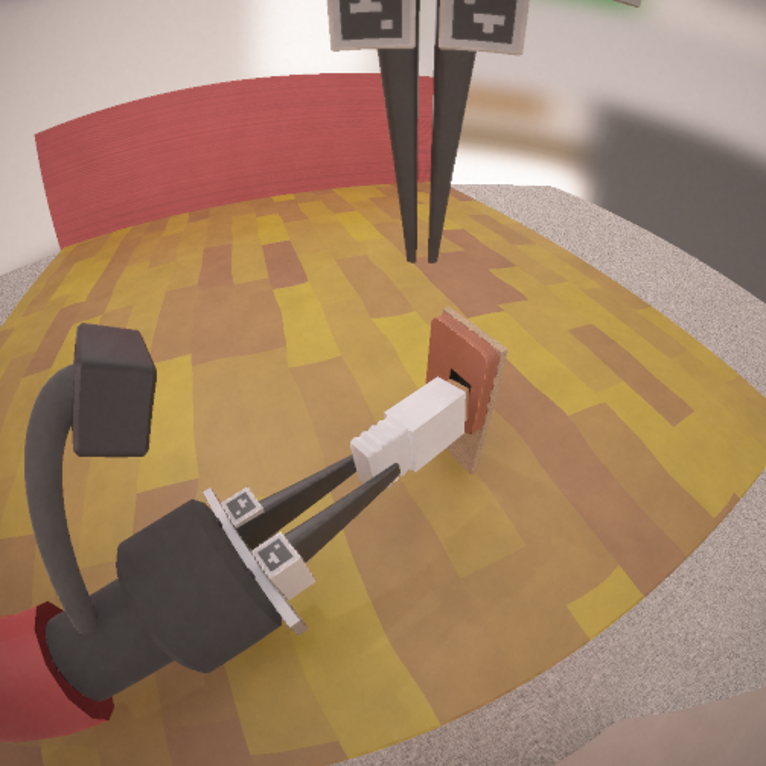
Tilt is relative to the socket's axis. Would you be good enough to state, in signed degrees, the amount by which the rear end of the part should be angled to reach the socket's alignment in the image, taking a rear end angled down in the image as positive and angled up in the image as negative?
-9°
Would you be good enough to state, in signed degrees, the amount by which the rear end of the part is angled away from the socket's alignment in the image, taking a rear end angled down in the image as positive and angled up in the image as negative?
+9°
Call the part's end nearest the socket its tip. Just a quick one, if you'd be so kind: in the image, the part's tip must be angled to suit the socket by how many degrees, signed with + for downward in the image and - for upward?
+9°
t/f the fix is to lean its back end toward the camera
false
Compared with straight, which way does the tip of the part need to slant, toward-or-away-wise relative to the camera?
Toward the camera
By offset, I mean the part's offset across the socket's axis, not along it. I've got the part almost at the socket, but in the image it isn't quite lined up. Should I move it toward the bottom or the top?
top
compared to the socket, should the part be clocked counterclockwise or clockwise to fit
clockwise
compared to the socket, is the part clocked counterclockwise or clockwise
counterclockwise
